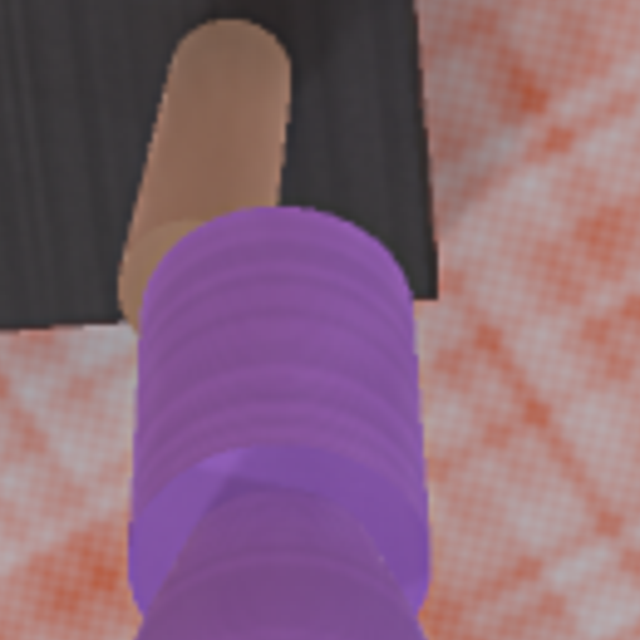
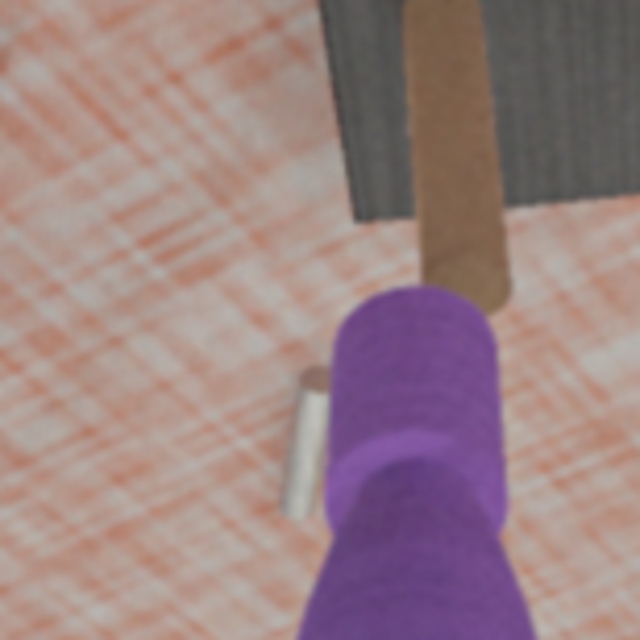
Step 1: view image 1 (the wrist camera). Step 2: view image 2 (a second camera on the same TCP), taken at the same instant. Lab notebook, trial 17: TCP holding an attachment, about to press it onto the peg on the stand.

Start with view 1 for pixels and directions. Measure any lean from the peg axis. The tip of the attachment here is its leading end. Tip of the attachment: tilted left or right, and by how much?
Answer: Left by 4°

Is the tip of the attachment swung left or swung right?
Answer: It's swung left.

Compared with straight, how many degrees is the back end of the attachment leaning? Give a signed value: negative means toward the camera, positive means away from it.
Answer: +13°

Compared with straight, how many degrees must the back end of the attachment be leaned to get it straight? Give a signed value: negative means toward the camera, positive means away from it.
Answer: -13°

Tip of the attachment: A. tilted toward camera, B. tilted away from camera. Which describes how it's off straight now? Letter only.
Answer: A

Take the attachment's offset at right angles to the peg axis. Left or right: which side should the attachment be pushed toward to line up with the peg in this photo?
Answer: left

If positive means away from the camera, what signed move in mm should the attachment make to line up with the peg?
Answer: +1.6 mm

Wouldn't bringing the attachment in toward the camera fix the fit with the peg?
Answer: No

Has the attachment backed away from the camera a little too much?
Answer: No
